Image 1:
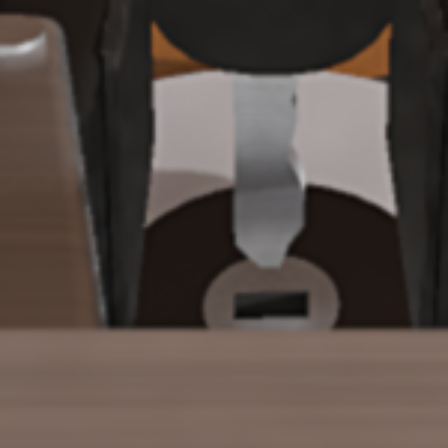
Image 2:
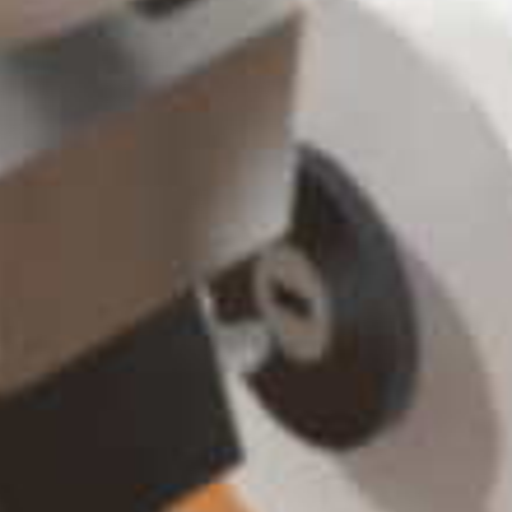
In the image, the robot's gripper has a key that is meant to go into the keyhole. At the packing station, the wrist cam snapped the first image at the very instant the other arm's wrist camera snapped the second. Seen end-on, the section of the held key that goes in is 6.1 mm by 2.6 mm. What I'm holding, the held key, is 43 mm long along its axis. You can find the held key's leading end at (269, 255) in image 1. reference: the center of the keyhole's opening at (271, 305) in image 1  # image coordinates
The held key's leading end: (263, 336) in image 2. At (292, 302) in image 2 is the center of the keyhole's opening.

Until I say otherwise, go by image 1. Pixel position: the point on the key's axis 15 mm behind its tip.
(270, 135)
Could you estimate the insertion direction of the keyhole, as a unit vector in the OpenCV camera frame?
[0.06, 0.78, 0.62]
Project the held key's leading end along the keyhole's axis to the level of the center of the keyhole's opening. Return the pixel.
(271, 282)
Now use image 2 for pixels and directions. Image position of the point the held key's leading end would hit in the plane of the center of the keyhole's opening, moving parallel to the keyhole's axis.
(292, 325)
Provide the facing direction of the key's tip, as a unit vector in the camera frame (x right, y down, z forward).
[0.80, -0.27, 0.53]
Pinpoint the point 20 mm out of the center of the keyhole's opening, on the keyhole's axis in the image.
(123, 365)
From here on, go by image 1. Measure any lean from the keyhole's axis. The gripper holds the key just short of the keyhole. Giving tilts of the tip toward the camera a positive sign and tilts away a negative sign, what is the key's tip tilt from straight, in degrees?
-2°
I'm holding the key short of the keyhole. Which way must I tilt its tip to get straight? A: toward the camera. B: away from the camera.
A
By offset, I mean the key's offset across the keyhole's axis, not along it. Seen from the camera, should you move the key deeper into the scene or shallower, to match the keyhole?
Shallower
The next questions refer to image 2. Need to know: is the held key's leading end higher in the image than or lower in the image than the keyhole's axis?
Lower
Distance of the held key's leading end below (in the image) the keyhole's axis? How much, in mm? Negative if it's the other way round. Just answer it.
+2.2
